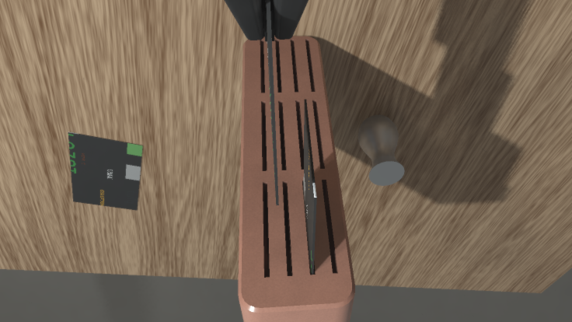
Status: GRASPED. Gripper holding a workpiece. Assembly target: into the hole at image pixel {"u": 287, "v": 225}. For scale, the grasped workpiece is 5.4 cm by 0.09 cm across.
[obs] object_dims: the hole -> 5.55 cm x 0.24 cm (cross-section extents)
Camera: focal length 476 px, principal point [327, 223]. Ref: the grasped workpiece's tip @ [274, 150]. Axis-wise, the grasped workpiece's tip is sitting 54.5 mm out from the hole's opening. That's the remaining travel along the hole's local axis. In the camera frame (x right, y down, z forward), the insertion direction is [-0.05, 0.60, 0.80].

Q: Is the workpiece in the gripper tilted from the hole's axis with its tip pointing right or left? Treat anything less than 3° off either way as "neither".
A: neither
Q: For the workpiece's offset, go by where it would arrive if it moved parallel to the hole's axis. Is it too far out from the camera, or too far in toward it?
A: Too far in toward the camera, 6 mm.
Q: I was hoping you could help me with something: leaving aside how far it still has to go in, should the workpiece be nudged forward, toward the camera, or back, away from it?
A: back
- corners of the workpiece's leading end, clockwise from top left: [270, 106], [272, 106], [278, 202], [276, 202]
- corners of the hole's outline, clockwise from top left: [282, 181], [287, 181], [292, 275], [287, 276]
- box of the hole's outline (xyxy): [282, 181, 292, 276]
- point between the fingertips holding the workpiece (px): [268, 15]
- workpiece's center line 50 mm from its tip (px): [268, 22]
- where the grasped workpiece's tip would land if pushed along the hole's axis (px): [279, 235]
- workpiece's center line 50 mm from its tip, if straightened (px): [266, 24]
